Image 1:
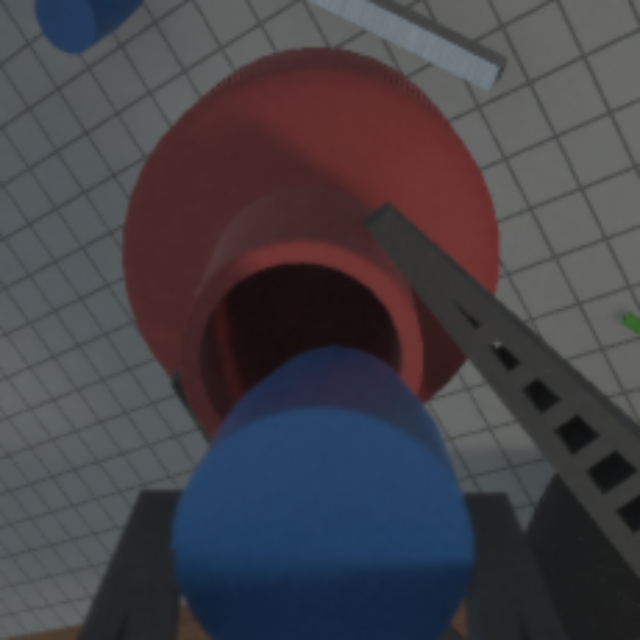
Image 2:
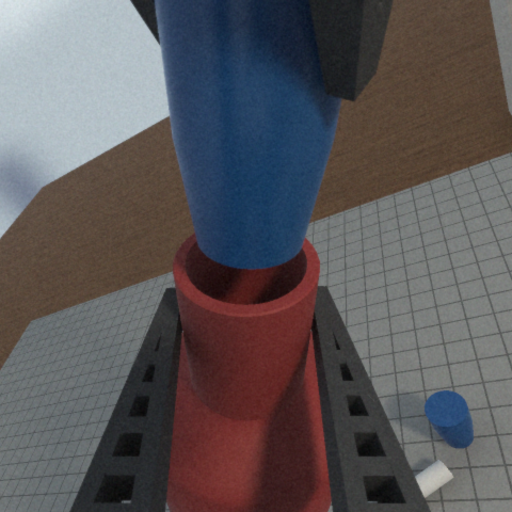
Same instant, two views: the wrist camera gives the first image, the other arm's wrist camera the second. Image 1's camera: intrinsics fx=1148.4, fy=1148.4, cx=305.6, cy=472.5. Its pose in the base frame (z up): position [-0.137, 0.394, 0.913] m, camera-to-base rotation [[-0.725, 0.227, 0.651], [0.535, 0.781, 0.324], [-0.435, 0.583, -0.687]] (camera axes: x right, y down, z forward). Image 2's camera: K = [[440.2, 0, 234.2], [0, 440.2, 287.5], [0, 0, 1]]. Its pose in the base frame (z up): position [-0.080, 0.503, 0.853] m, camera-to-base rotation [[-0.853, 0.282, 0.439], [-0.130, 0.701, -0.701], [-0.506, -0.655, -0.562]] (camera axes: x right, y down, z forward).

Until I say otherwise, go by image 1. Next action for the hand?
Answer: Tilt the grasped part's rear end 4 degrees farther from the camera, pivoting on its tip. Move the grasped part 5 mm left and 4 mm closer to the camera. Then slide it straight in.

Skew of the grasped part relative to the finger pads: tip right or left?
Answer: Right
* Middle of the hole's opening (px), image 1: (300,362)
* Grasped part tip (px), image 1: (335,426)
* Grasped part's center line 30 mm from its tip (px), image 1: (325,513)
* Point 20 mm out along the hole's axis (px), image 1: (295,416)
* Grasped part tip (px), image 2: (250,236)
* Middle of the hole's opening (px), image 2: (245,260)
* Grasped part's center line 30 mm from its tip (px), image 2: (254,64)
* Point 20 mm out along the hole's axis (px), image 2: (245,179)
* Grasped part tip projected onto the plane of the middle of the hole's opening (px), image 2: (250,280)
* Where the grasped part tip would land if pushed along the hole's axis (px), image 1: (336,395)

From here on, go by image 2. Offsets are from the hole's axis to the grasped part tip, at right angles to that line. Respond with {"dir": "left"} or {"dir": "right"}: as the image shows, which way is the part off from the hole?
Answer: {"dir": "right"}

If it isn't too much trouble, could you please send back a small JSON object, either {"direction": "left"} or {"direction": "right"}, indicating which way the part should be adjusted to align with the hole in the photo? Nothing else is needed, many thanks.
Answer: {"direction": "left"}
